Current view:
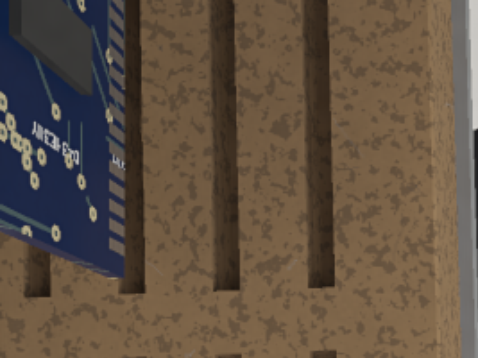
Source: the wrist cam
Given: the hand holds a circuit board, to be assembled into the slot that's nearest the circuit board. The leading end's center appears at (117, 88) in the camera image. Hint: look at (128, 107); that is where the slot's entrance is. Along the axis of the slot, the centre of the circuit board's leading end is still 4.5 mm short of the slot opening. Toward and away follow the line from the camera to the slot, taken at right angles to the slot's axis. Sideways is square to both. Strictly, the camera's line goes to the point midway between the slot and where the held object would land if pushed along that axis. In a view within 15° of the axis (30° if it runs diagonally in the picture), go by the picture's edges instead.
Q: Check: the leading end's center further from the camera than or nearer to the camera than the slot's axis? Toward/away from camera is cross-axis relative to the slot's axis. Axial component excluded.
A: Nearer
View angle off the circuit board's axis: 29.7°
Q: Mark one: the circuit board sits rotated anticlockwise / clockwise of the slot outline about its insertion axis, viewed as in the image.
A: clockwise
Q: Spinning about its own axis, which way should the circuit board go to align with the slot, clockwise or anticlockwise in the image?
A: It should go anticlockwise.
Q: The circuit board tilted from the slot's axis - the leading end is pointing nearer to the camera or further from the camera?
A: Further
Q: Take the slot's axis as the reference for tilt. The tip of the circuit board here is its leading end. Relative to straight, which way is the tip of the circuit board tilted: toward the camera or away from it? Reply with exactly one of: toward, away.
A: away
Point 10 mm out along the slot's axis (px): (79, 66)
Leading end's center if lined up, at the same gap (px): (107, 90)
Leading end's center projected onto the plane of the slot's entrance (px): (138, 106)
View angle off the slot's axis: 33.4°
